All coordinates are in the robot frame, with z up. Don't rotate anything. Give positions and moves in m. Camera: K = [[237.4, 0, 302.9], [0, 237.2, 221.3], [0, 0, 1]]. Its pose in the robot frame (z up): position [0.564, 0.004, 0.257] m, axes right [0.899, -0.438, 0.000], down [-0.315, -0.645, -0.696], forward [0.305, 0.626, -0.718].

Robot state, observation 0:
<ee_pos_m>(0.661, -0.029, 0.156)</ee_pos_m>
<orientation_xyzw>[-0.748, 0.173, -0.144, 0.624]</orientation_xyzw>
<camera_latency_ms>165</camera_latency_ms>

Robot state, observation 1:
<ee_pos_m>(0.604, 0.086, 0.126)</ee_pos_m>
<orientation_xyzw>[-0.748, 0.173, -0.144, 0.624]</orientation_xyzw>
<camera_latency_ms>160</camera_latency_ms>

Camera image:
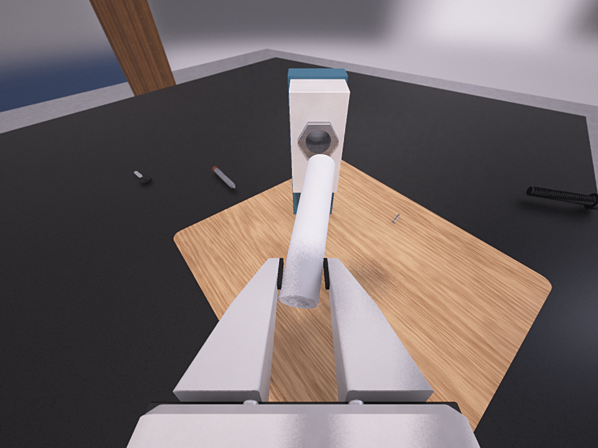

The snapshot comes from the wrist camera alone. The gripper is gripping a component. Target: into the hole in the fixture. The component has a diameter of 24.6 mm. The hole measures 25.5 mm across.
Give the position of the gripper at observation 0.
(0.661, -0.029, 0.156)
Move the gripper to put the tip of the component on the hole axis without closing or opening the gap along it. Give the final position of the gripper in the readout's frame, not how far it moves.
(0.603, 0.086, 0.127)
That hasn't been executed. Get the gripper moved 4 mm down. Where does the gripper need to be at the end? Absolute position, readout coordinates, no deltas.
(0.604, 0.086, 0.122)
